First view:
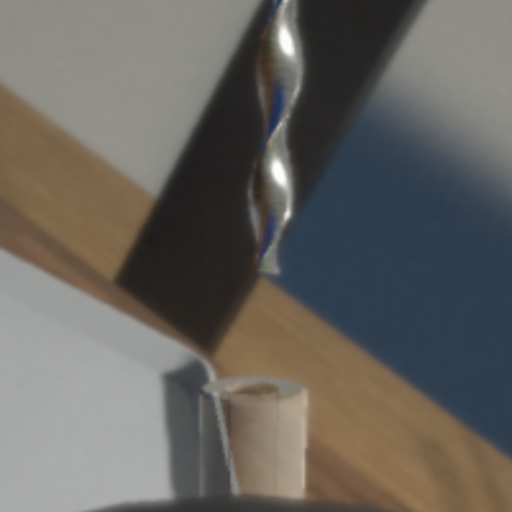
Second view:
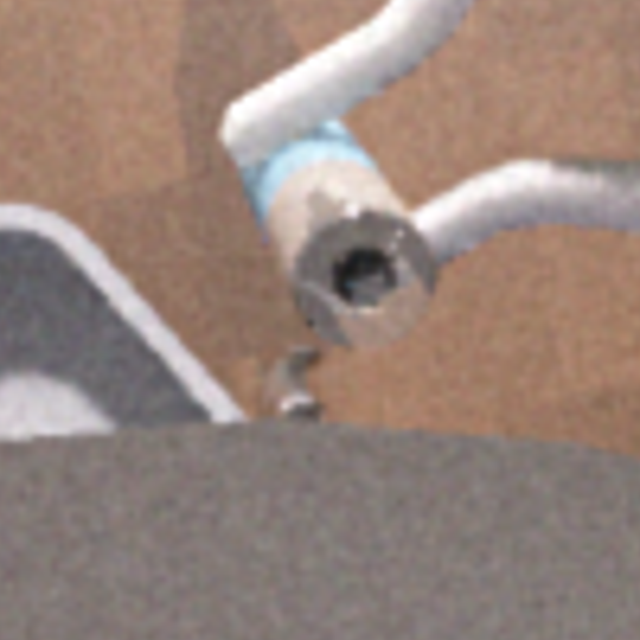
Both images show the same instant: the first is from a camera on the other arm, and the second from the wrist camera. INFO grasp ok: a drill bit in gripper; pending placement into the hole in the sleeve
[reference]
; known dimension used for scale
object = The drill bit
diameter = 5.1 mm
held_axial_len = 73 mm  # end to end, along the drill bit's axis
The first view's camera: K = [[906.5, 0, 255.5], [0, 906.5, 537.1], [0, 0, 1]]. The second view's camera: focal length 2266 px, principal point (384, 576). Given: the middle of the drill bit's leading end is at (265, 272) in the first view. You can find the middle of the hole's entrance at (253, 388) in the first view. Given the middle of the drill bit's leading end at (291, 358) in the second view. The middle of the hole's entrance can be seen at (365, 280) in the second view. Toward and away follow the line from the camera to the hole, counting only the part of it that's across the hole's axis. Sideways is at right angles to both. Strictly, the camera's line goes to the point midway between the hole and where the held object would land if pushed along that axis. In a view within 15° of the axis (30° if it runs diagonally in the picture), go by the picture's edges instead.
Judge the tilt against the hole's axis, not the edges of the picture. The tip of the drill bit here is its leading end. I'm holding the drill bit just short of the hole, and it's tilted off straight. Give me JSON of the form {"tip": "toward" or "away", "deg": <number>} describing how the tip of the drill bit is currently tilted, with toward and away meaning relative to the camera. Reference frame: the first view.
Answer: {"tip": "toward", "deg": 6}
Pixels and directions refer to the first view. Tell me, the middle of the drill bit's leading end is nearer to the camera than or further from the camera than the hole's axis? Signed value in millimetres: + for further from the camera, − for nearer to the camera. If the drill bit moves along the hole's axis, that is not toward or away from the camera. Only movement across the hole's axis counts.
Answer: +8.0
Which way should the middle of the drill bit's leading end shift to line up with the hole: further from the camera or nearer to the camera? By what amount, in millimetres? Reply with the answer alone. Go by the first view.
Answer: 8.0 mm nearer
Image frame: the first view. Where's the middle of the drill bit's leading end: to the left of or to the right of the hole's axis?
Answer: Right
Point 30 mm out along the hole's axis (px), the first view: (255, 94)
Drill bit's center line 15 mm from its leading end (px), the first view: (275, 133)
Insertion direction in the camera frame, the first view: [-0.01, 0.92, 0.40]
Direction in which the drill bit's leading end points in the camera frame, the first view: [-0.07, 0.95, 0.30]
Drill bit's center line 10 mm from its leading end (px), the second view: (291, 397)
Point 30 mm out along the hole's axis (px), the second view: (429, 388)
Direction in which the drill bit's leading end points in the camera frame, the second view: [-0.04, -0.38, 0.93]
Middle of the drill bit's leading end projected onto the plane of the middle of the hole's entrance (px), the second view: (274, 318)
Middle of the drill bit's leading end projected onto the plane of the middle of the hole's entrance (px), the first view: (264, 371)
